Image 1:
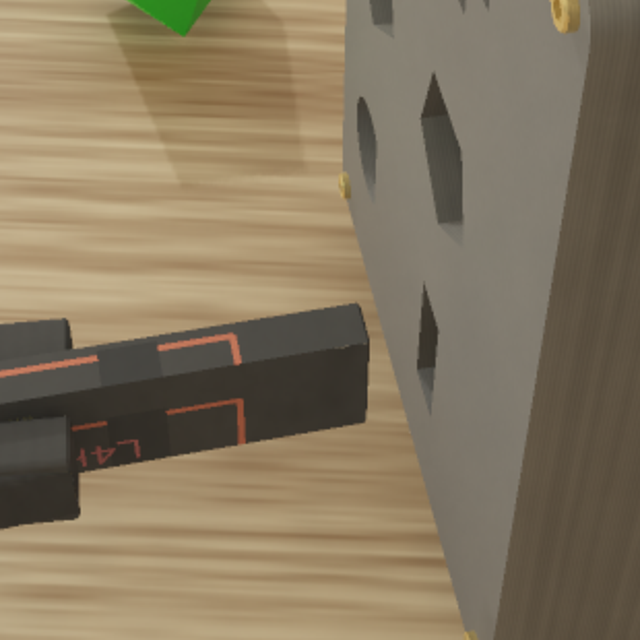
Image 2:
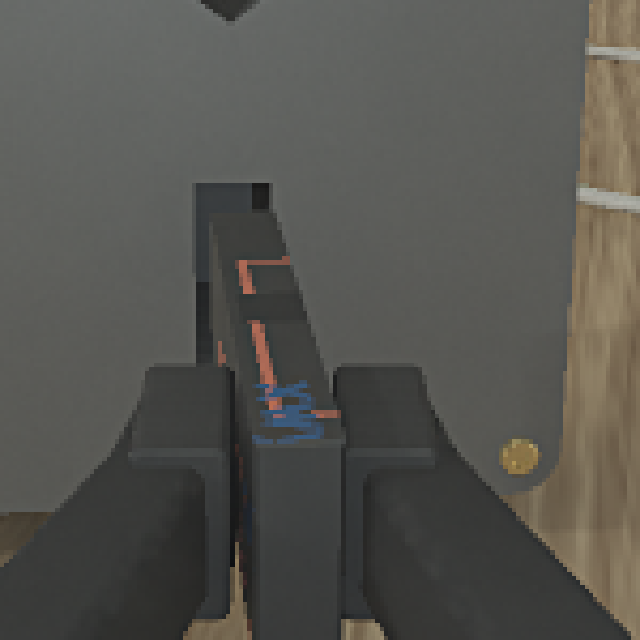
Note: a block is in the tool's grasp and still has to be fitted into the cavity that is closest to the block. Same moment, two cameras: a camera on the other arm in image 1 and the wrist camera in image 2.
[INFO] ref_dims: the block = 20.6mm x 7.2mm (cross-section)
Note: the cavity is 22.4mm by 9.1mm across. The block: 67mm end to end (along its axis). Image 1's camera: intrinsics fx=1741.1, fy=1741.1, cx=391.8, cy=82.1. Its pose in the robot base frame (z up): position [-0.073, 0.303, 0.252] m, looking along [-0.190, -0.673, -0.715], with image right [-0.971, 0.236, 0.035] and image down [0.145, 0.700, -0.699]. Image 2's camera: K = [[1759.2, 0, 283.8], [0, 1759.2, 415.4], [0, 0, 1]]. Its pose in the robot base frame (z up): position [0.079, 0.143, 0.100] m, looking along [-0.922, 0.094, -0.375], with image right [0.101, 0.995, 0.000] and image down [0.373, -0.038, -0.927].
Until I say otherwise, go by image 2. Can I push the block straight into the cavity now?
Yes. It's lined up and straight, so push it straight in.
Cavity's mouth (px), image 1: (427, 350)
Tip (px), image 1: (363, 363)
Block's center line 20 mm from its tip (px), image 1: (230, 386)
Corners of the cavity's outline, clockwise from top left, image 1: (423, 280), (438, 330), (430, 418), (416, 369)
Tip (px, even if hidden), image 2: (243, 298)
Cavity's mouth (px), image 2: (233, 275)
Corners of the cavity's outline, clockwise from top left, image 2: (193, 184), (271, 182), (271, 362), (196, 364)
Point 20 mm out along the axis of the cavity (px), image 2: (244, 330)
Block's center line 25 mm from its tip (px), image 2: (259, 376)
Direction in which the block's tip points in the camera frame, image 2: [-0.09, -0.37, 0.92]
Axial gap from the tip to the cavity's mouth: 9.9 mm
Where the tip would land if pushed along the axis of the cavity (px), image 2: (237, 273)
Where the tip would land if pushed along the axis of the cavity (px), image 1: (428, 352)
